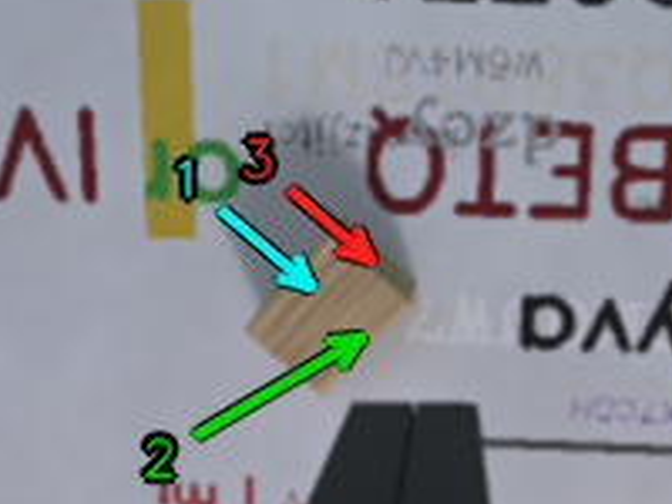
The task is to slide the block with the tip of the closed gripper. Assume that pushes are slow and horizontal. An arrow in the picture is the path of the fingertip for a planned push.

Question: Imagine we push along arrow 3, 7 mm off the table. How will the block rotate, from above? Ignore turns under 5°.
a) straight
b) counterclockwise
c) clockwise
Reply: c
